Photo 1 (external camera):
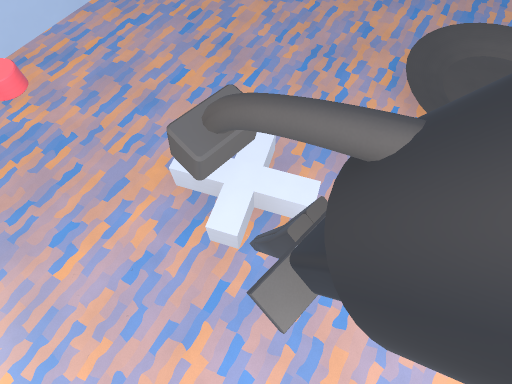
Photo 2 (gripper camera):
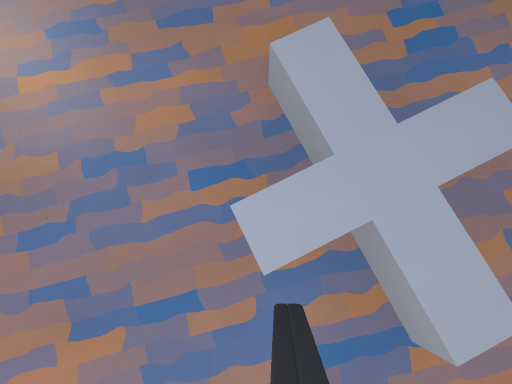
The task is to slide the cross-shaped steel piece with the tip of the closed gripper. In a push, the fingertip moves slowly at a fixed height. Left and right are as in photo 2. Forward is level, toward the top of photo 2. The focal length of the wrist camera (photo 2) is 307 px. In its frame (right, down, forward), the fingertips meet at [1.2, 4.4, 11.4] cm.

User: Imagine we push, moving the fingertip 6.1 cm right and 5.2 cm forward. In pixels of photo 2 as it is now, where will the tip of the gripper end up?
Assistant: [436, 175]

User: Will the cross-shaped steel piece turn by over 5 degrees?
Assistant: Yes.

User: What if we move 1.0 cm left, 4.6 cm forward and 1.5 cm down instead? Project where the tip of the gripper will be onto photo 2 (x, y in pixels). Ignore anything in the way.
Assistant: [260, 198]

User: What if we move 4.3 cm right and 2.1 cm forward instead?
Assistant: [398, 254]

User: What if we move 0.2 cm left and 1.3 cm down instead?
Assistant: [280, 305]
